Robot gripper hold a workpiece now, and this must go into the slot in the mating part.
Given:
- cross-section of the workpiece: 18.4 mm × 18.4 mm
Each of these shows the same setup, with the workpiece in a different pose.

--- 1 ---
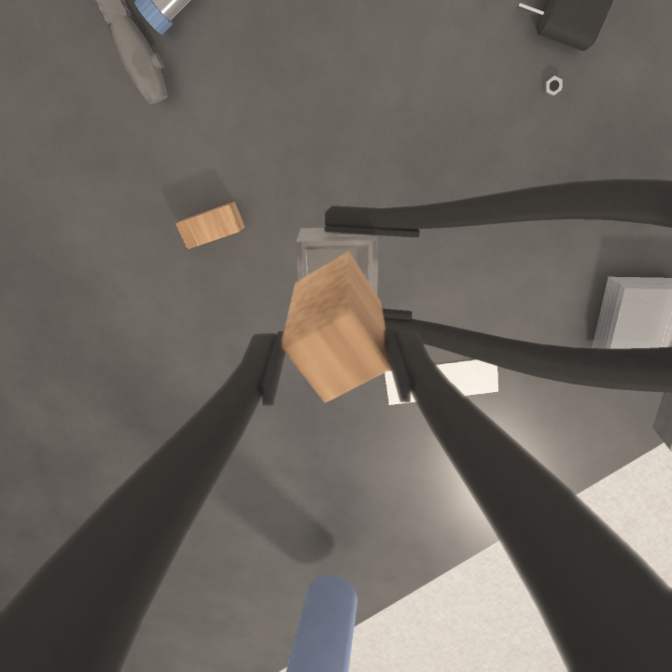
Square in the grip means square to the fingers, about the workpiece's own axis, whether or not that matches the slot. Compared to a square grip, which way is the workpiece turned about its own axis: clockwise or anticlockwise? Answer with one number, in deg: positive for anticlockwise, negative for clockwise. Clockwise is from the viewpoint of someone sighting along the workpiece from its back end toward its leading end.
31.1
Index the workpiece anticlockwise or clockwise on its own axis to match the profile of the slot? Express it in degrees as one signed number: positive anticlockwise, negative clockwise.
-31.0
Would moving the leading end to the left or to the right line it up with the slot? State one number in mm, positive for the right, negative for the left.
0
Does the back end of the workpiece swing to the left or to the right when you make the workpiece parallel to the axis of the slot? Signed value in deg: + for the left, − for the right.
-1.0
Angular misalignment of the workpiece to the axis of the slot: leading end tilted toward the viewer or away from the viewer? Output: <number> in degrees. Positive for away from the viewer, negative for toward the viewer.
-5.7

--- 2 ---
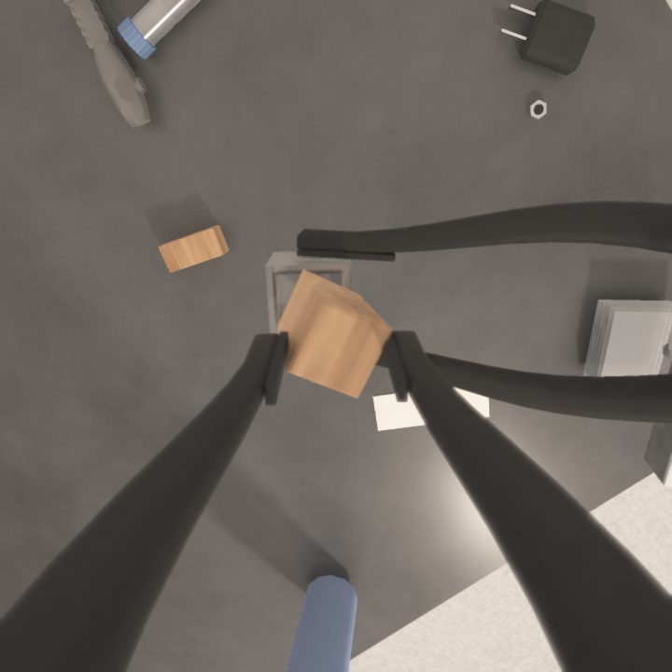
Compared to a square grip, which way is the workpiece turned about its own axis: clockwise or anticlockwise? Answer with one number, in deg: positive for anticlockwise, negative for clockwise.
-26.9
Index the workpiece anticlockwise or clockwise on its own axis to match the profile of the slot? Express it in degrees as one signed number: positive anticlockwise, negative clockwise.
27.1
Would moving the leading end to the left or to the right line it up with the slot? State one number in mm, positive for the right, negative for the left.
-2
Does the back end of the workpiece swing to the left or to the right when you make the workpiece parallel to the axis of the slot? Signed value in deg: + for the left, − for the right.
8.5
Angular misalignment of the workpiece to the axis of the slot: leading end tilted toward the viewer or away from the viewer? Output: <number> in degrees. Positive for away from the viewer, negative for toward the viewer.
3.7

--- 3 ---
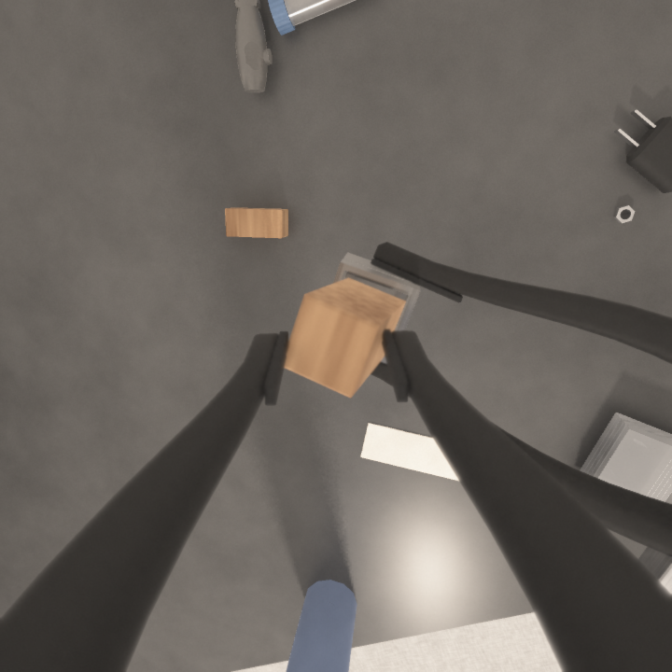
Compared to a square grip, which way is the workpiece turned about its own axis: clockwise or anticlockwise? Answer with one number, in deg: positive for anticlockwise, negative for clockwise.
-21.3
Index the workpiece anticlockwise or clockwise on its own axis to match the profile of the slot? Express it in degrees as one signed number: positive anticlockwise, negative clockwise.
0.7
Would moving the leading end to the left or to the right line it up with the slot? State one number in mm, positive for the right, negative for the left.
0
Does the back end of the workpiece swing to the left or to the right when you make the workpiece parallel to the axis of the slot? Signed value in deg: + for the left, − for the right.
-9.9
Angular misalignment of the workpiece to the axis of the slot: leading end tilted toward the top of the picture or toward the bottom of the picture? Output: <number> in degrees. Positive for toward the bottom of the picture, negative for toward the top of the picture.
4.2

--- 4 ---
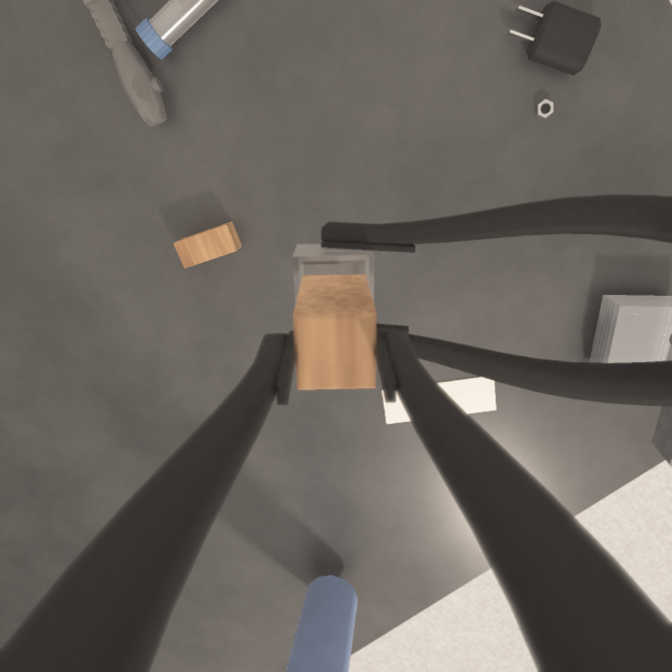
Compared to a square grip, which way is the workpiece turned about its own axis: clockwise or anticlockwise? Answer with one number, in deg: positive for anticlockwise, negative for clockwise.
0.0
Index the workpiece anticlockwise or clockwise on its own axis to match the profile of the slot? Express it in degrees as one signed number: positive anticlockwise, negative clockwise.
0.0
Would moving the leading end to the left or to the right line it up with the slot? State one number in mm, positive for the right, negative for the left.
0
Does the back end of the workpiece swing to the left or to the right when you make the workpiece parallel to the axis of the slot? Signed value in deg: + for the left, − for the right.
0.0
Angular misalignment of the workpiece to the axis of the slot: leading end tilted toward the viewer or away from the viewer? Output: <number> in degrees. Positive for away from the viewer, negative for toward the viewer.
0.0

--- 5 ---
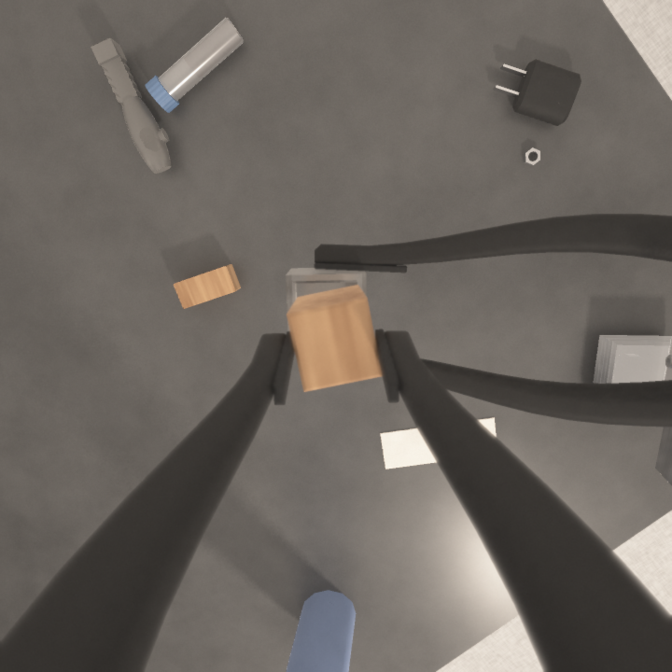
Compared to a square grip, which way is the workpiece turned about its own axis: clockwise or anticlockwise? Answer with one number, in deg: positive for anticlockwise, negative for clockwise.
10.3
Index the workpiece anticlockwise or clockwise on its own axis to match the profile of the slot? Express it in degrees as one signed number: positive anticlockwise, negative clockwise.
-10.3
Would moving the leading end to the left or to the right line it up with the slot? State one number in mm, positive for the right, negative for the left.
-2
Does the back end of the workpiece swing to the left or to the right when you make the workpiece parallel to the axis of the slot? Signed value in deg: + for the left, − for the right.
0.2
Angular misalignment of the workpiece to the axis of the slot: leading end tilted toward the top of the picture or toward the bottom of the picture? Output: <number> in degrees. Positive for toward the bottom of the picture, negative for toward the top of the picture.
2.9

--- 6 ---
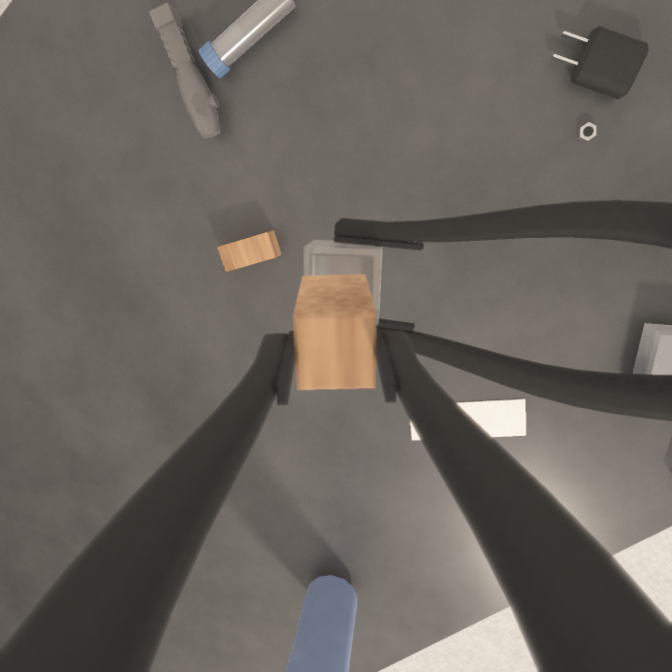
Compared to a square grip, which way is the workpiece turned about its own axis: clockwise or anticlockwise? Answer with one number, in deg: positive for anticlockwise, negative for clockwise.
0.0
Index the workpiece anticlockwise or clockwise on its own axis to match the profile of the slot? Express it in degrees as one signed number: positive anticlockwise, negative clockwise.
-1.8
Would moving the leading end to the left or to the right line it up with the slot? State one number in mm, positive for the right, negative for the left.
0
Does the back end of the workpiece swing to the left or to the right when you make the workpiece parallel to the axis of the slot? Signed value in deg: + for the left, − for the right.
6.9
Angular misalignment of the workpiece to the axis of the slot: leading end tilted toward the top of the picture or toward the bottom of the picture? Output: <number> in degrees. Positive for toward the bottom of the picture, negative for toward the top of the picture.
-3.2

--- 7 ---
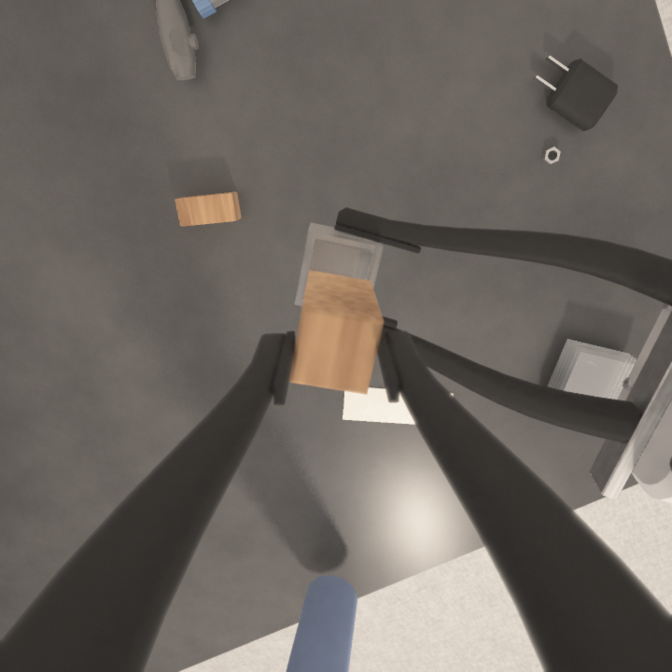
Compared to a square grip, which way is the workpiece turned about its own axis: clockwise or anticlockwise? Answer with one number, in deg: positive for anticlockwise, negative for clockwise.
-11.6
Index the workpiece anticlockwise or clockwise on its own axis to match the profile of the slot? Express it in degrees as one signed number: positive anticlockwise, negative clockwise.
-1.1
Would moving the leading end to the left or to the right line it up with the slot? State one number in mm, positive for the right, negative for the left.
1
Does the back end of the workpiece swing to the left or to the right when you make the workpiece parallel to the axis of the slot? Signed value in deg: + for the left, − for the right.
0.0
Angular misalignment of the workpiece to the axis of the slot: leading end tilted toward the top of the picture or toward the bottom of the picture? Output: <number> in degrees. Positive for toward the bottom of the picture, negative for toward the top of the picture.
0.0

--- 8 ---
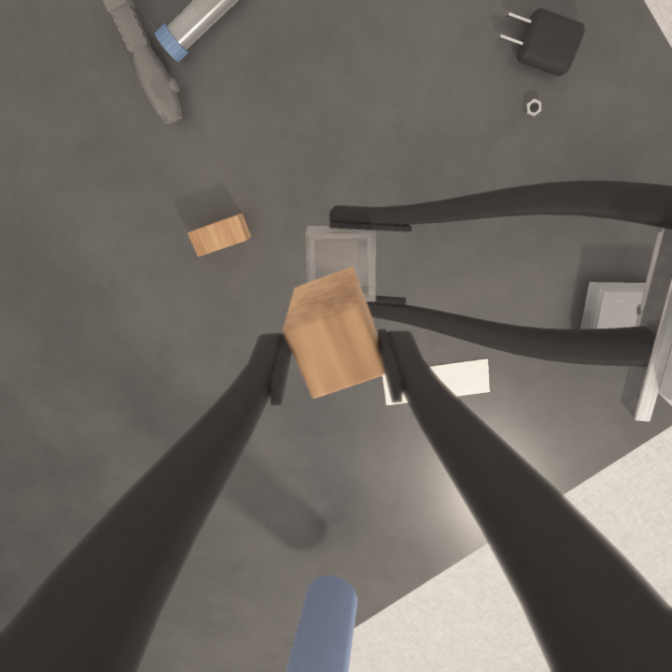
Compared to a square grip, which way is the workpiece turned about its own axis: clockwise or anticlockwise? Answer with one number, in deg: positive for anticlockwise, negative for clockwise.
19.2
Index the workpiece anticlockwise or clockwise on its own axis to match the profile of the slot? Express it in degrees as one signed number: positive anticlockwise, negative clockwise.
-19.2
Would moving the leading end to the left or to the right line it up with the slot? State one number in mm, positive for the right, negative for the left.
3
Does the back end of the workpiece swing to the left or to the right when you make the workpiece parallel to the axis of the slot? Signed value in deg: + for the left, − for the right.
0.0
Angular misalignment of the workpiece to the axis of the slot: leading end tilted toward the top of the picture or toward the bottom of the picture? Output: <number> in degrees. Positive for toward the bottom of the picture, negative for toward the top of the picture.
0.0
